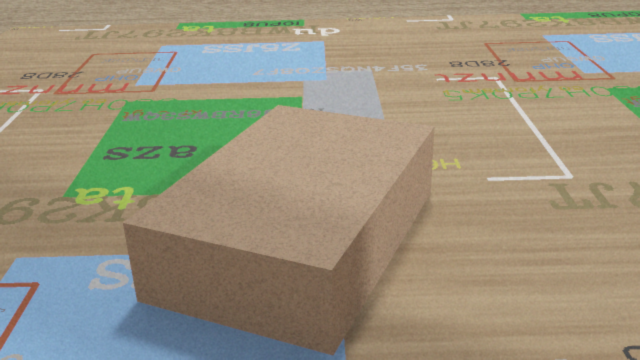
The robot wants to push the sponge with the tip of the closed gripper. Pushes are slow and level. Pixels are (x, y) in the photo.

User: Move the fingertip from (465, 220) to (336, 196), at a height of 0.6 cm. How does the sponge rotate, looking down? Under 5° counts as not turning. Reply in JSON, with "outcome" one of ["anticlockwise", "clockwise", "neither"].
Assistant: {"outcome": "anticlockwise"}
